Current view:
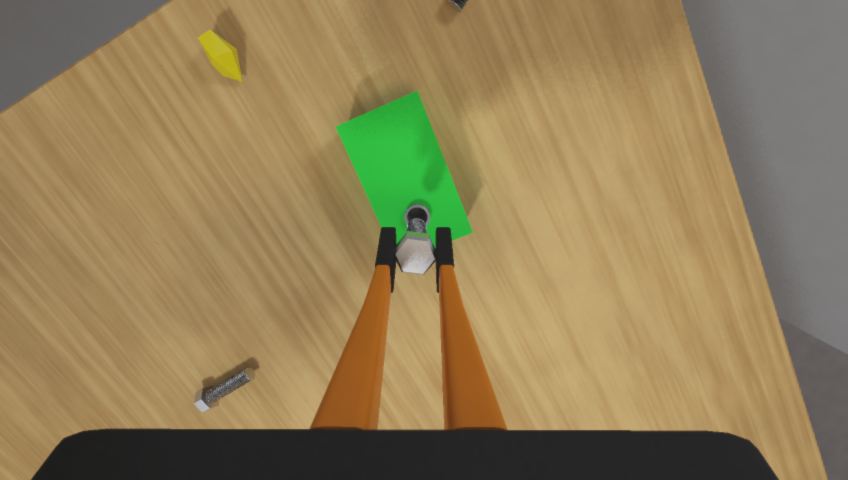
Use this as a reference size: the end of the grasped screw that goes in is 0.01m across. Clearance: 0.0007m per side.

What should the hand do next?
It's lined up and straight, so push it straight in.
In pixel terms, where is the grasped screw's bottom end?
[416, 227]
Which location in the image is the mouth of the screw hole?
[417, 217]
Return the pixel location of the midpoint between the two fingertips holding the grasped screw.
[416, 240]
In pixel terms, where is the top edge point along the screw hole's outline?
[417, 207]
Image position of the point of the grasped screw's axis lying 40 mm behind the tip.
[415, 252]
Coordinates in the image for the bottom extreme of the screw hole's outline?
[417, 227]
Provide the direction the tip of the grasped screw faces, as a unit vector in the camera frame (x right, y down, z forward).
[-0.01, -0.29, 0.96]
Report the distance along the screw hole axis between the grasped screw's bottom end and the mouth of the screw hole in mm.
Can't tell exactly when looking along the axis: about 9 to 32 mm. A look from the side would help.
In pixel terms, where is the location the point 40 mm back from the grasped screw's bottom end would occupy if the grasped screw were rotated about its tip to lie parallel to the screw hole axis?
[414, 251]
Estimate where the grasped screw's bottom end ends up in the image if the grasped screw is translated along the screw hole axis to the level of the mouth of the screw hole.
[417, 217]
